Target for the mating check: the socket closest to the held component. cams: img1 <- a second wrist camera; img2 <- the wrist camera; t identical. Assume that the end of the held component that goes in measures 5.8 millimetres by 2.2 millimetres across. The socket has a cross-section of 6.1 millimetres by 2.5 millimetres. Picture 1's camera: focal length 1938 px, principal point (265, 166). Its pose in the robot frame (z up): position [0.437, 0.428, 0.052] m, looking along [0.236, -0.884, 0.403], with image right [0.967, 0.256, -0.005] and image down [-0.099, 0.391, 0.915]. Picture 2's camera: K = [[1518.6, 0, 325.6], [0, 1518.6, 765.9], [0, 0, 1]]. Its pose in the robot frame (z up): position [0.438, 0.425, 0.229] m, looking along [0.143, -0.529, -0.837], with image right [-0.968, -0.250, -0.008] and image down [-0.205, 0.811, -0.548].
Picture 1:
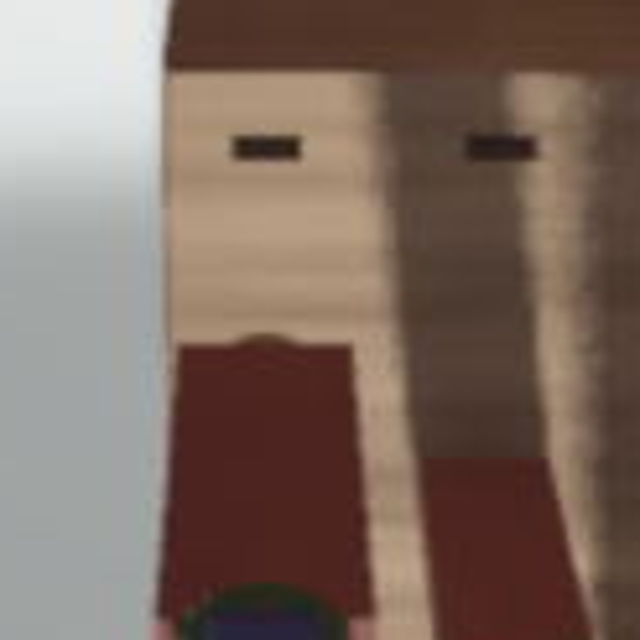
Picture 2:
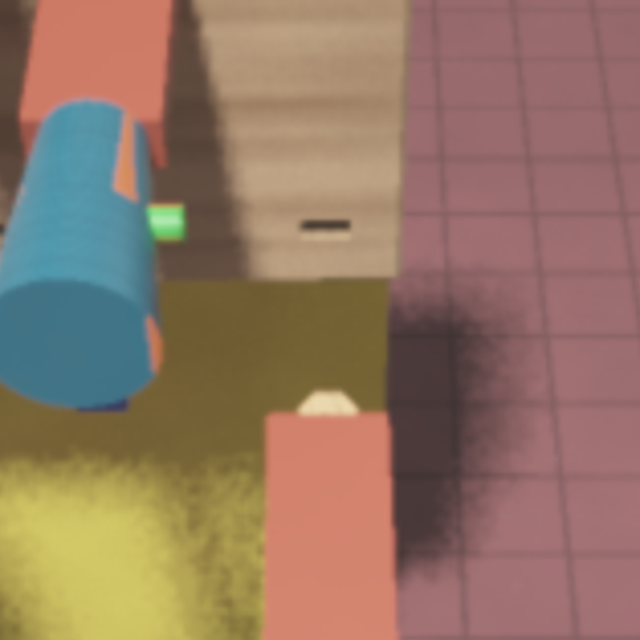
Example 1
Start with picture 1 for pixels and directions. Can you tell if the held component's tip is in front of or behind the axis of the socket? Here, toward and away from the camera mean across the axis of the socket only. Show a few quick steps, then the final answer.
Picture 1: leading end at (265, 340), socket at (266, 147)
Picture 2: leading end at (327, 396), socket at (325, 229)
Let g be the gap along the axis, d the offset away from picture 1's camera, and s the offset to the right in picture 1
s ≈ 0.0 mm
In picture 1 it looks 13.7 mm out along the axis: 0.39 g + 0.92 d = 13.7
In picture 2 it looks 16.2 mm out along the axis: 0.61 g - 0.8 d = 16.2
Solving: g = 29.6 mm, d = 2.3 mm
Answer: Behind
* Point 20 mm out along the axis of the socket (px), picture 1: (266, 252)
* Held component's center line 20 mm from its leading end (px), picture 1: (265, 493)
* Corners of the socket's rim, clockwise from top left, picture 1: (230, 134), (302, 134), (302, 161), (230, 160)
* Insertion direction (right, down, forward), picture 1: [0.00, -0.40, 0.92]
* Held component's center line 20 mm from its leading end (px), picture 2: (329, 544)
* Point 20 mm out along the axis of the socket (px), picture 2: (326, 348)
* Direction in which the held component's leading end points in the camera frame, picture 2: [-0.01, -0.84, 0.53]
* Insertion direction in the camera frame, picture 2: [-0.01, -0.84, 0.55]
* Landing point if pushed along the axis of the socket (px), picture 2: (325, 213)
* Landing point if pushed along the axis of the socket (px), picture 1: (266, 171)
